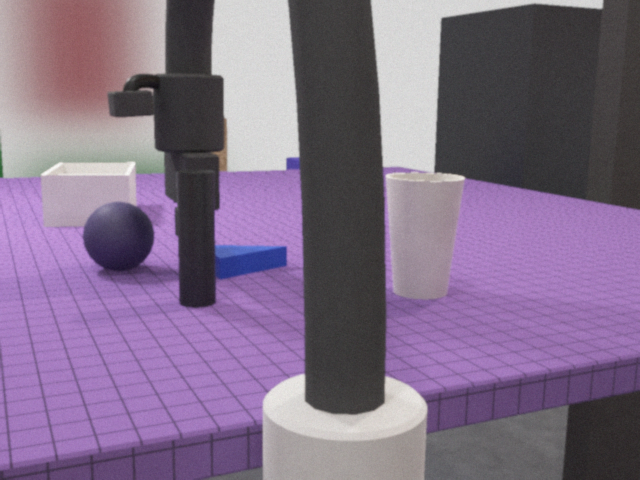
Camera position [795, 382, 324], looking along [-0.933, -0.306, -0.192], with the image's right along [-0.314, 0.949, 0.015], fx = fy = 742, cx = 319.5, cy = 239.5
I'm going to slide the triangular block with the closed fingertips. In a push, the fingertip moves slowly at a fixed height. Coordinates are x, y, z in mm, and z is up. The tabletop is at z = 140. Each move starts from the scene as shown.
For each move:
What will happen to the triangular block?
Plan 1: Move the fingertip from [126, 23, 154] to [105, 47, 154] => It slides along with almost no turn.
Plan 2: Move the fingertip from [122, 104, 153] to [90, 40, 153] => It slides, and turns clockwise by about 40° (seen from above).
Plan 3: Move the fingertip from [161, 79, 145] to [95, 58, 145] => It slides, and turns clockwise by about 25° (seen from above).
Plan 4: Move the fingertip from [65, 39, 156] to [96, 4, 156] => It slides, and turns counterclockwise by about 15° (seen from above).
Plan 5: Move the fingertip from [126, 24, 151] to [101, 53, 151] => It slides along with almost no turn.
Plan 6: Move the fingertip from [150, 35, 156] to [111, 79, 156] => It slides, and turns counterclockwise by about 40° (seen from above).
